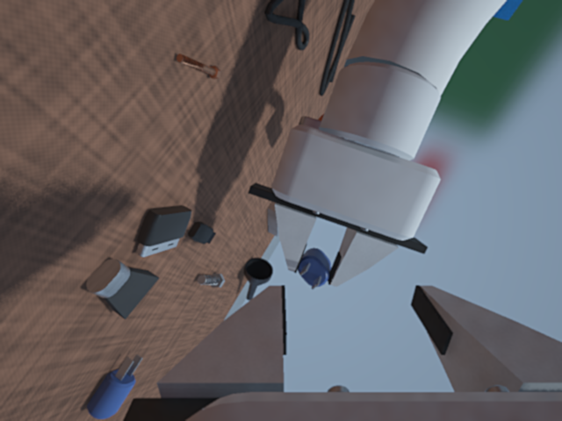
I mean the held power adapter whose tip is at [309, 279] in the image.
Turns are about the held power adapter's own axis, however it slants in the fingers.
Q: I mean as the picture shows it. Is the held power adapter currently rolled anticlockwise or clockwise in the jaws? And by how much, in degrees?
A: 29° clockwise
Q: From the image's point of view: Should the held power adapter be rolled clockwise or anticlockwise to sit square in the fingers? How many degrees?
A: 29° anticlockwise
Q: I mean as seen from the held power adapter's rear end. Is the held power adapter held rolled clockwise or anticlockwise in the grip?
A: anticlockwise
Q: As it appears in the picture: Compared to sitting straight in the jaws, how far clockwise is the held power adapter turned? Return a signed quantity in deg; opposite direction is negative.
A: 29
